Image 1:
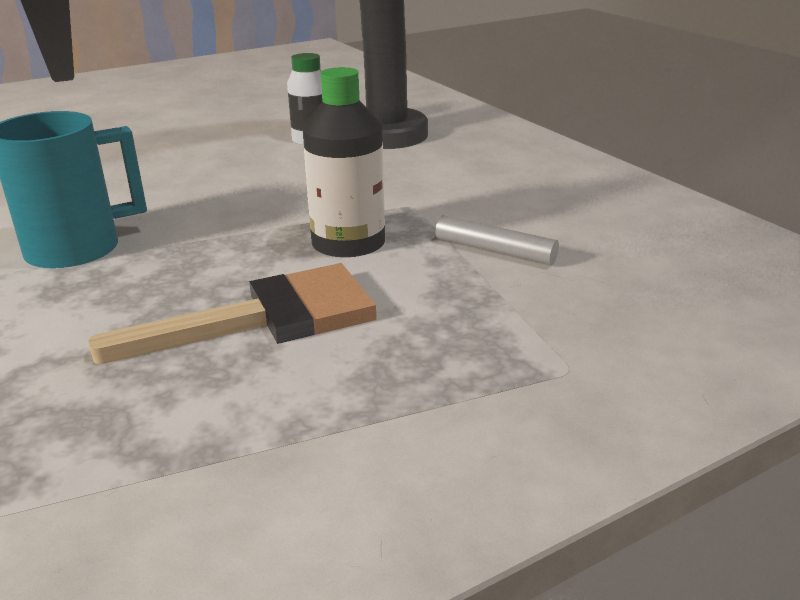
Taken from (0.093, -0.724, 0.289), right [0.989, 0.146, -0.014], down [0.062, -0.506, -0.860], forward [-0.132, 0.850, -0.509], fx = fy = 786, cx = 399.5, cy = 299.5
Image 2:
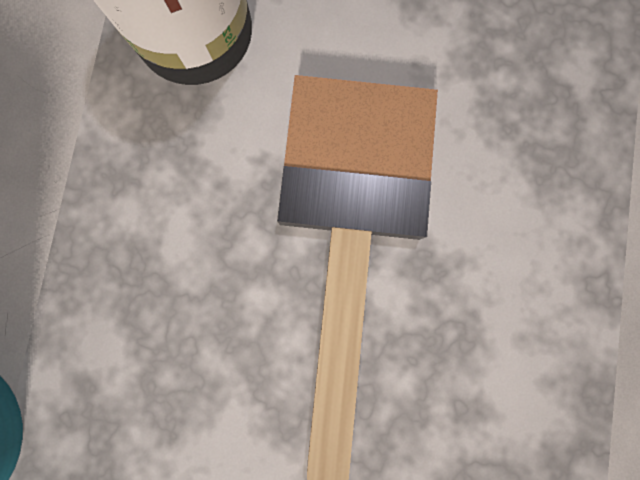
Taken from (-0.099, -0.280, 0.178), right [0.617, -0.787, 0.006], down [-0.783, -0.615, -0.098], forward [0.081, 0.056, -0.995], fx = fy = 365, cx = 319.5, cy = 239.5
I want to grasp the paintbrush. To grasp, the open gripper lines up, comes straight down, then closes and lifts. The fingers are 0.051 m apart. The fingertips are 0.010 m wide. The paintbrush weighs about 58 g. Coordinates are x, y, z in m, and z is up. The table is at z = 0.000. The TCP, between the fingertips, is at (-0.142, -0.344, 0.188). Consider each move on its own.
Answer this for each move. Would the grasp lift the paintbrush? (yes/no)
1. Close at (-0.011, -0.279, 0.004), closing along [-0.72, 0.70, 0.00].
no
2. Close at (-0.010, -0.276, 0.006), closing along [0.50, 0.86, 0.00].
no
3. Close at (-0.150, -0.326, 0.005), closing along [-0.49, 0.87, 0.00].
yes
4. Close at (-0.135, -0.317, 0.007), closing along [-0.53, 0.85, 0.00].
yes
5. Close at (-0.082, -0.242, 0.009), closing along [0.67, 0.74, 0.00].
no
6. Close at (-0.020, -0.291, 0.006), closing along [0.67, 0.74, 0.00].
no
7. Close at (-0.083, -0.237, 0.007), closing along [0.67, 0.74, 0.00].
no
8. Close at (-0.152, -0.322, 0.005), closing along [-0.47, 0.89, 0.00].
yes
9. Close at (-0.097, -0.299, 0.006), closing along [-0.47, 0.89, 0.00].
yes
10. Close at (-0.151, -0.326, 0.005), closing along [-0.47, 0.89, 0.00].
yes
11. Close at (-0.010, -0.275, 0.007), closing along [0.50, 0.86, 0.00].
no
